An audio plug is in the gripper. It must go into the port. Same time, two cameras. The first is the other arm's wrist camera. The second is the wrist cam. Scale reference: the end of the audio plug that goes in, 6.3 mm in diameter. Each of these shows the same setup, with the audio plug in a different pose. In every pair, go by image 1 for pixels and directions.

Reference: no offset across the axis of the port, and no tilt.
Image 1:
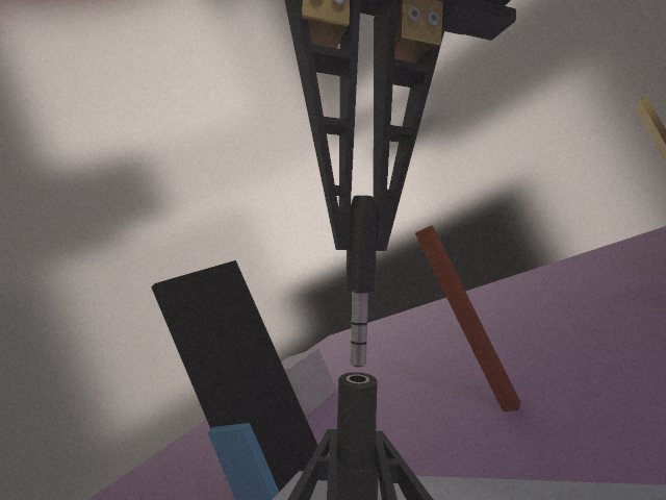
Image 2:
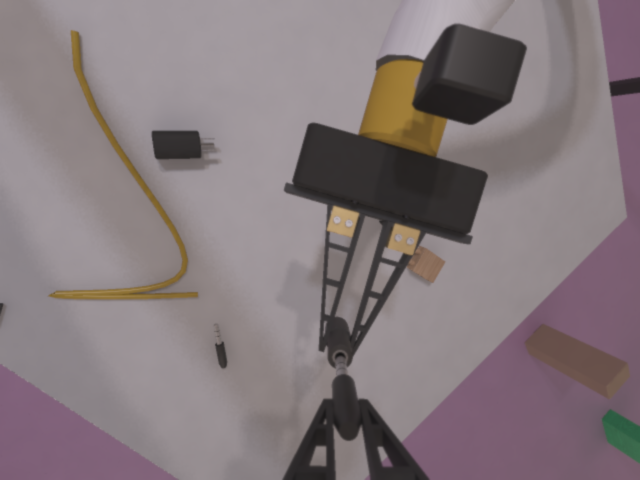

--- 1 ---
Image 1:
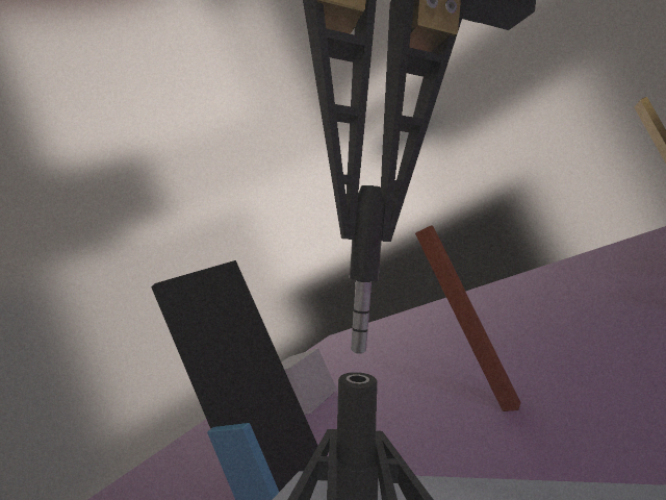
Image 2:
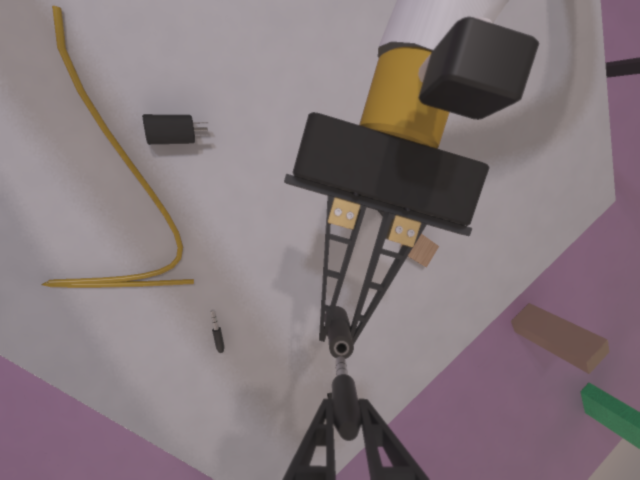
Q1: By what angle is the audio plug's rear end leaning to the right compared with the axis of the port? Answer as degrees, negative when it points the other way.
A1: 2.6
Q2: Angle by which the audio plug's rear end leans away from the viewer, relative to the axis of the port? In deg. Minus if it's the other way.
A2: -2.7

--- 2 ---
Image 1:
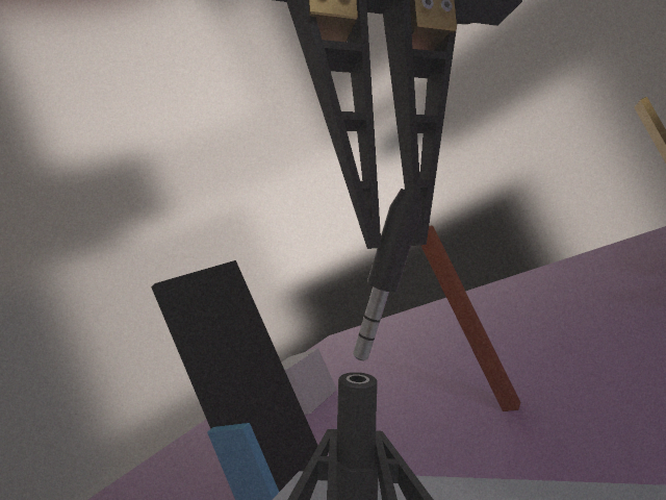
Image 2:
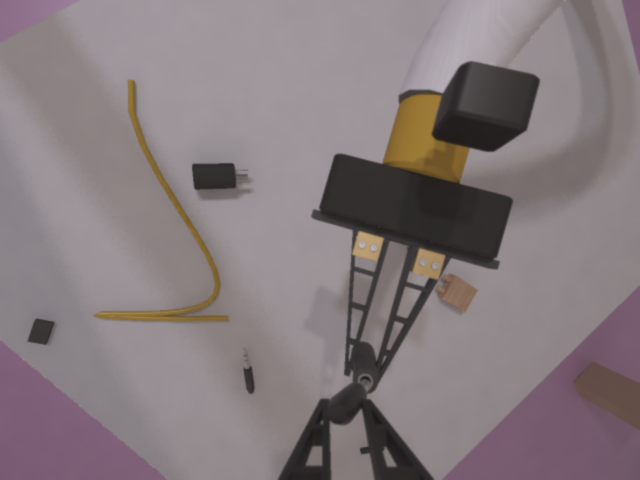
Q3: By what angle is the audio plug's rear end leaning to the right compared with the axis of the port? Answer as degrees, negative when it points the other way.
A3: 14.5
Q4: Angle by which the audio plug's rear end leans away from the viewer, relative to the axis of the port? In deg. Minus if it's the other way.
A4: -6.7

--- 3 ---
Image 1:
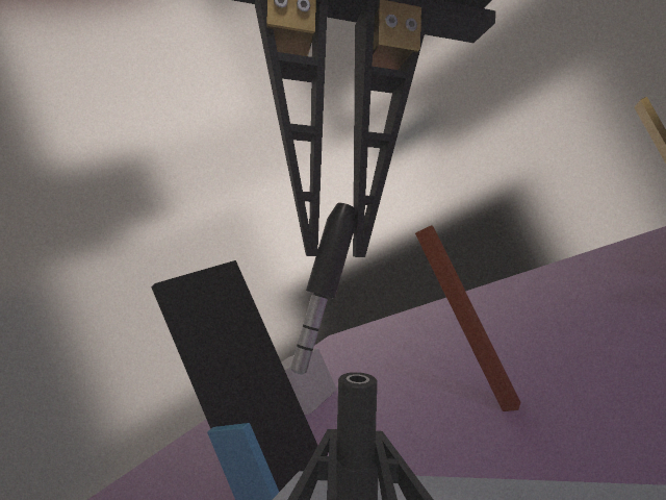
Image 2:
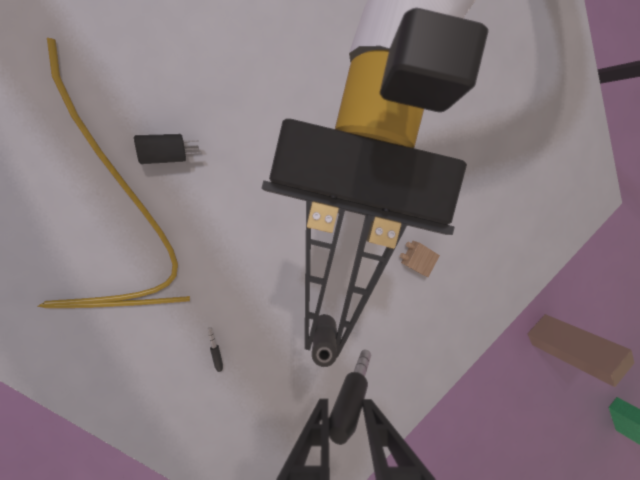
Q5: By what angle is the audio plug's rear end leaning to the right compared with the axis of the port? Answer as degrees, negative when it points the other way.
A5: 14.4
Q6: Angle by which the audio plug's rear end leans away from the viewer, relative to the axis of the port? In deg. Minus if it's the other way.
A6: 10.2
